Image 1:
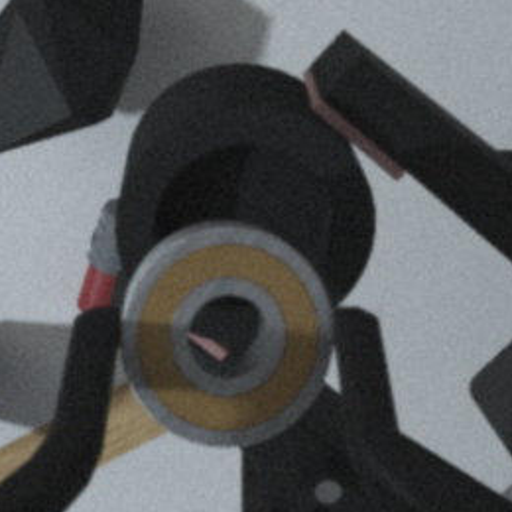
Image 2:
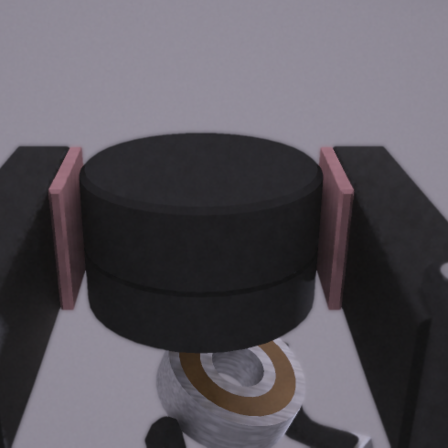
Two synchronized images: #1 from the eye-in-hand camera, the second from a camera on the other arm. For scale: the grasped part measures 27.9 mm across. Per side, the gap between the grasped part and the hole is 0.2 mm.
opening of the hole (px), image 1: (246, 229)
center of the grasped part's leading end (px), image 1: (222, 321)
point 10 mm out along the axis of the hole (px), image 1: (250, 262)
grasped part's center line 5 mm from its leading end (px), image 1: (226, 329)
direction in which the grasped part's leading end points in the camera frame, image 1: [-0.11, 0.09, 0.99]
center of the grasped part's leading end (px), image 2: (238, 364)
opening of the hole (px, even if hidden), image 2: (201, 288)
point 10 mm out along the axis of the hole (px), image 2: (201, 335)
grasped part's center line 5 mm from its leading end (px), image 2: (229, 381)
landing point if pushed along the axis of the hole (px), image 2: (239, 289)
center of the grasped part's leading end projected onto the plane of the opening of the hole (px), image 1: (219, 262)
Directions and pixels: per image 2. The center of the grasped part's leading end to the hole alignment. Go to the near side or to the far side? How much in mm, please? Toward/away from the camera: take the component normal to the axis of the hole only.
far side, 0.2 mm
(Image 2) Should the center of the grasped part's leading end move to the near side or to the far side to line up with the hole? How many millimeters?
far side, 0.2 mm
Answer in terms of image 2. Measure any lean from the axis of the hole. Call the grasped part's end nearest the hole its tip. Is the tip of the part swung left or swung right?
It's swung right.
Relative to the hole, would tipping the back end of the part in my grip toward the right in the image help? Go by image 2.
Yes
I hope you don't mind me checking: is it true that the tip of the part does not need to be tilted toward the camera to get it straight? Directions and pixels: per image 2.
Yes
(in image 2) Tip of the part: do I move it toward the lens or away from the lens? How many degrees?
Away from the lens, 11°
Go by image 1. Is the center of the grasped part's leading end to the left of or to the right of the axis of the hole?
left
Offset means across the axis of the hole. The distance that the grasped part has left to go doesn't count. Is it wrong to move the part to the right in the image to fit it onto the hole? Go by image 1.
No
